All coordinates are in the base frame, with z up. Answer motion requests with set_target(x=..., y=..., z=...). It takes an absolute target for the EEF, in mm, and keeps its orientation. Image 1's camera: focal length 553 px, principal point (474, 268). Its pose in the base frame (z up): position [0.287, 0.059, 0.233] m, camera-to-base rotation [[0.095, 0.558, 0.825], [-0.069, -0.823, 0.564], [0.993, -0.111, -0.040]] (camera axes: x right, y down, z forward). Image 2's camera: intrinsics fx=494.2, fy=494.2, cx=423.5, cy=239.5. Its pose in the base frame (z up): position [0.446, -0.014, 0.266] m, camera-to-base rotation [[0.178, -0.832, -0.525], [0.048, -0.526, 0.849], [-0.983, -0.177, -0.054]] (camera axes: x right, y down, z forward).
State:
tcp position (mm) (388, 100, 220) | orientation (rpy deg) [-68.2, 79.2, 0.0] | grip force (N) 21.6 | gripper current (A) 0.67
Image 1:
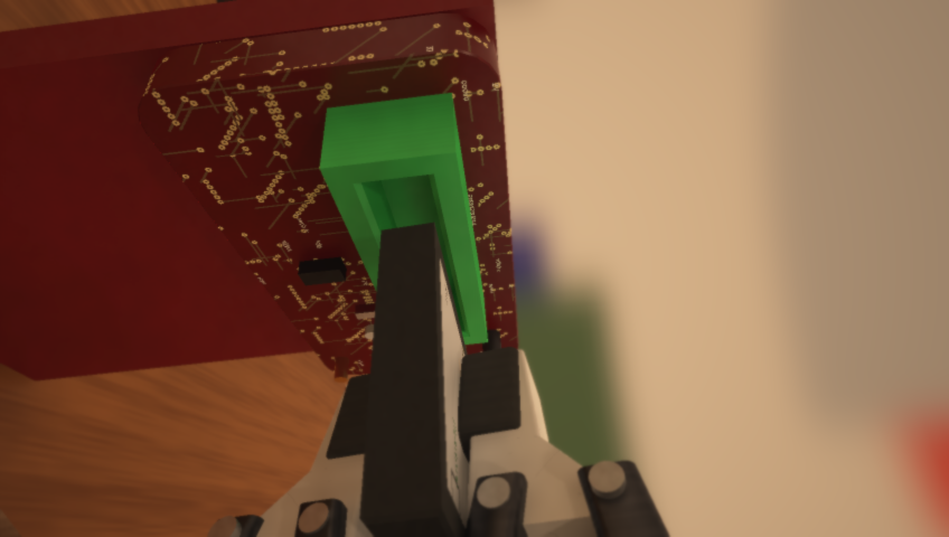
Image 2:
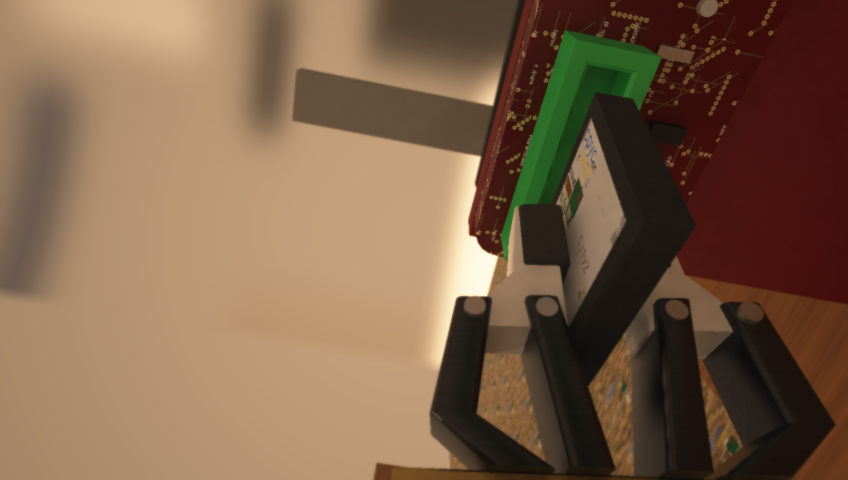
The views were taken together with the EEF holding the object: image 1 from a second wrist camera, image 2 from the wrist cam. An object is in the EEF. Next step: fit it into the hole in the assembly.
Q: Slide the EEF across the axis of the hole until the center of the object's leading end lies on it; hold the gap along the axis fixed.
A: set_target(x=388, y=100, z=217)
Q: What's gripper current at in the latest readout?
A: 0.67 A
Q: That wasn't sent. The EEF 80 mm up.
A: set_target(x=388, y=100, z=300)
